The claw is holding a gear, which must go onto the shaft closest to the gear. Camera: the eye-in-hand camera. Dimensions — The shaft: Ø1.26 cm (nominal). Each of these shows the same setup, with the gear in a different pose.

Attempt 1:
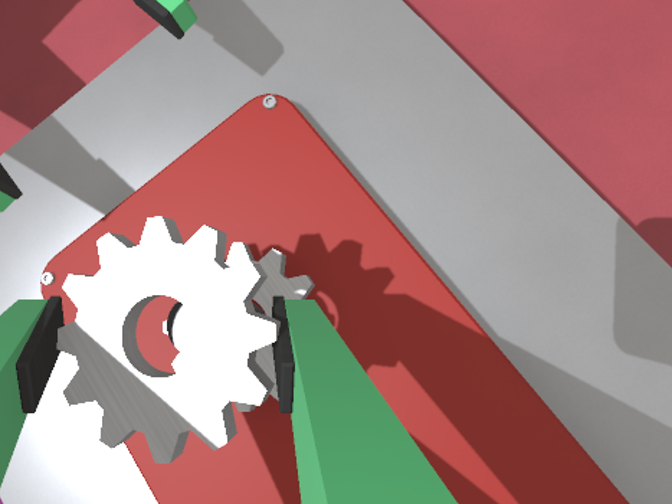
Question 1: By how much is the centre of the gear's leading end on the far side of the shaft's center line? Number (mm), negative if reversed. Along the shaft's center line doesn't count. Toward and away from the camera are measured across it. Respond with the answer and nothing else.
2.2
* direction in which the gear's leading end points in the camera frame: [0.26, 0.15, 0.95]
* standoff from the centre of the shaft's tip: 8.1 mm

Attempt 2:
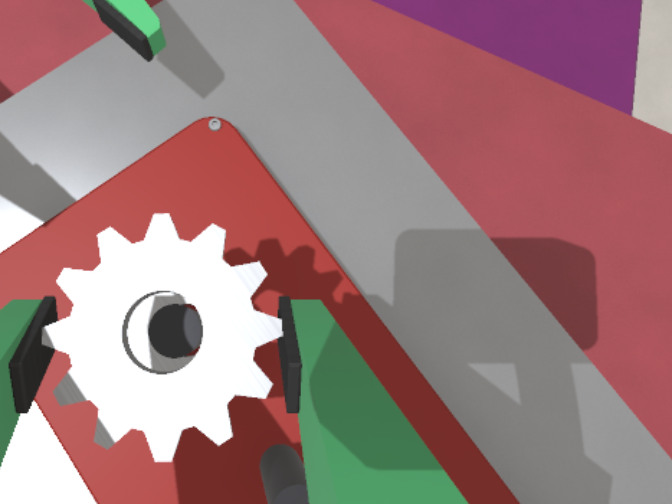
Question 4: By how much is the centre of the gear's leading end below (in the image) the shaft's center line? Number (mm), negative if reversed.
0.0
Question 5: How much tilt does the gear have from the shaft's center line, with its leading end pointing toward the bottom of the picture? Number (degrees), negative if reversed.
0
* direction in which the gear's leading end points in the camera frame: [0.00, 0.24, 0.97]
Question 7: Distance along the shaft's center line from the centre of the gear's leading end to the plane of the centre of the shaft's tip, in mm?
Can't tell exactly when looking along the axis: probably 15 to 31 mm. A look from the side would settle it.

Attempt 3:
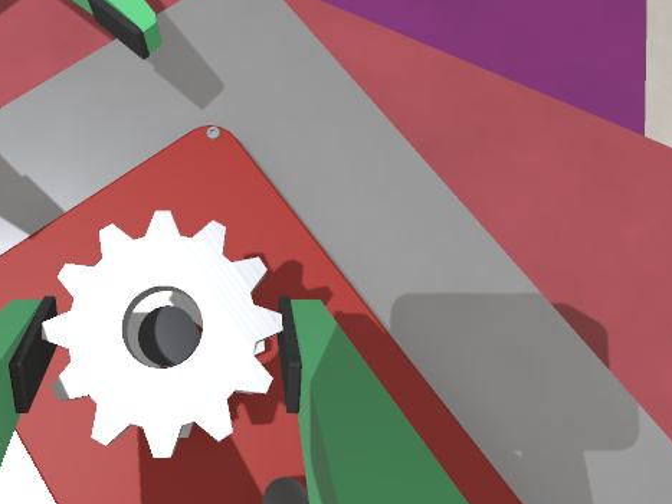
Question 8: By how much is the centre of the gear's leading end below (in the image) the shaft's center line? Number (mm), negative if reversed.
-0.5
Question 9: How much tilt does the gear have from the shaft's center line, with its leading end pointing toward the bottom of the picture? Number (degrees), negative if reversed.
0
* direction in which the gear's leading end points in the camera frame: [0.00, 0.33, 0.95]
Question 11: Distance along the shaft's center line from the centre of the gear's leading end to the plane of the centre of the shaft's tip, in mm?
Can't tell exactly when looking along the axis: probably 2 to 16 mm. A look from the side would settle it.

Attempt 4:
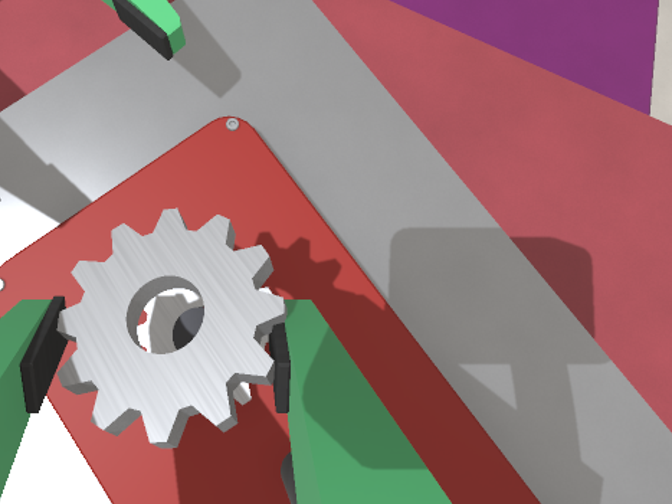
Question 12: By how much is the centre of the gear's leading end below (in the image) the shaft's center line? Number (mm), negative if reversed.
-2.1
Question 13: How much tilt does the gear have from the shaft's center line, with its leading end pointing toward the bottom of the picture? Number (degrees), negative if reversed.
18
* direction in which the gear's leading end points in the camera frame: [0.19, 0.52, 0.84]
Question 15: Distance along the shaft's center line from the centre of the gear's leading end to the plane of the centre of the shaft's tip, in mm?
Can't tell exactly when looking along the axis: probably 13 to 29 mm. A look from the side would settle it.

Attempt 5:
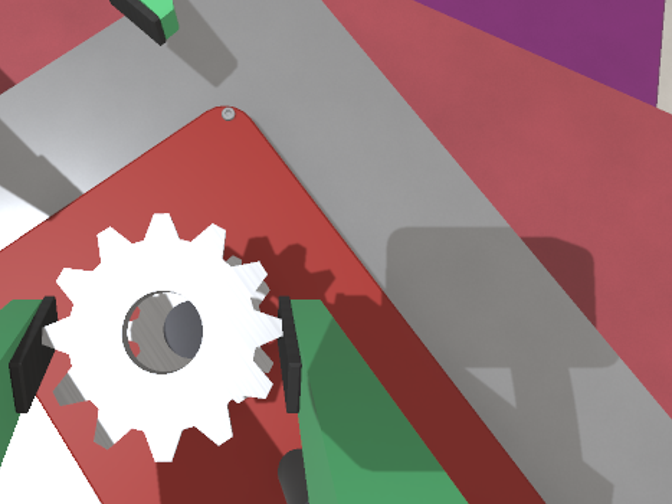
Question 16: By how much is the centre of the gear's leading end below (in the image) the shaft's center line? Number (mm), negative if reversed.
0.4
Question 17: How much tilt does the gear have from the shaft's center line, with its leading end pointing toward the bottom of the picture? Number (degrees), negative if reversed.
0
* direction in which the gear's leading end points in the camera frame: [0.00, 0.24, 0.97]
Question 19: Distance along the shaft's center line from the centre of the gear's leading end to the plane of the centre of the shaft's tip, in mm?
Can't tell exactly when looking along the axis: probably 6 to 21 mm. A look from the side would settle it.

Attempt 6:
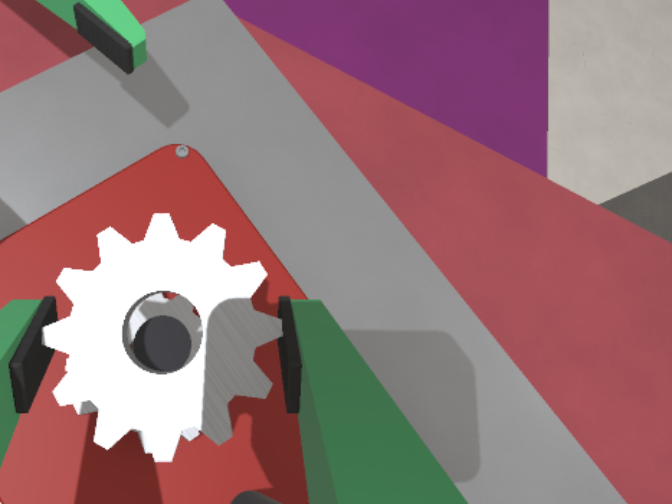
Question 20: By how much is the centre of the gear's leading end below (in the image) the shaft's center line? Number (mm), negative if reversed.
-1.6
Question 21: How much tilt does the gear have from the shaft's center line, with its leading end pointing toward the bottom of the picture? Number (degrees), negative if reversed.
-8
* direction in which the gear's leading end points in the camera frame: [0.00, 0.24, 0.97]
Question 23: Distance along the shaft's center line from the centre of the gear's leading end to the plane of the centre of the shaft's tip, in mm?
Can't tell exactly when looking along the axis: probably 4 to 18 mm. A look from the side would settle it.

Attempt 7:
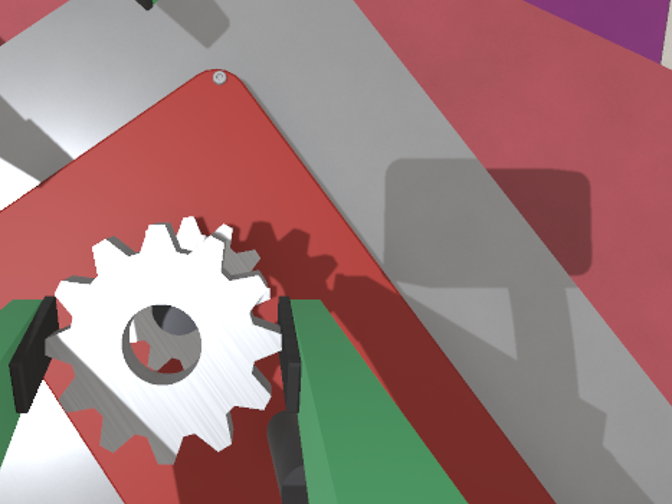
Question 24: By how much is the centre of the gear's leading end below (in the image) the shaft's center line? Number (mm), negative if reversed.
5.1
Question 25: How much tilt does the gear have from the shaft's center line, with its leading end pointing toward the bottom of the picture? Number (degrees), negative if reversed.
-8
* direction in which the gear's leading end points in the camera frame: [0.06, 0.00, 1.00]
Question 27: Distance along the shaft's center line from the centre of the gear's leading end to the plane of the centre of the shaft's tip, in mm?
Can't tell exactly when looking along the axis: probably 5 to 20 mm. A look from the side would settle it.

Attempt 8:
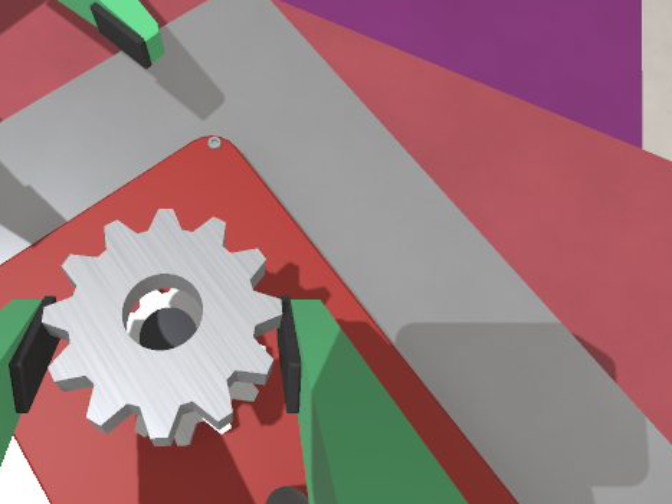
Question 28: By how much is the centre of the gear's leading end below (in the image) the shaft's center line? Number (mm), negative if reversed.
-1.6
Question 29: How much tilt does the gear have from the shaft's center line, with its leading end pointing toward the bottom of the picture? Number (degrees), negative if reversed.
13
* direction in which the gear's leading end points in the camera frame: [0.01, 0.56, 0.83]
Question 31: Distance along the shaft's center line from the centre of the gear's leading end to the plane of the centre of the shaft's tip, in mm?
Can't tell exactly when looking along the axis: probably 3 to 17 mm. A look from the side would settle it.
